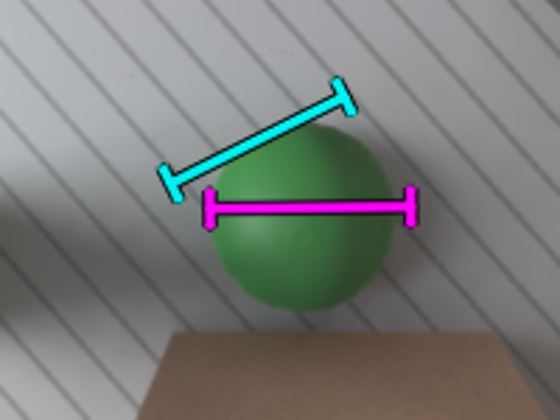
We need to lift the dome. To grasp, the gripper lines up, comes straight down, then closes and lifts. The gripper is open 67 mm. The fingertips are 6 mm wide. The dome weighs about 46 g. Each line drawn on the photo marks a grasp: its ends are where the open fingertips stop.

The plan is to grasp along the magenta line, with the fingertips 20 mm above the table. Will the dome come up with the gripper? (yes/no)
no
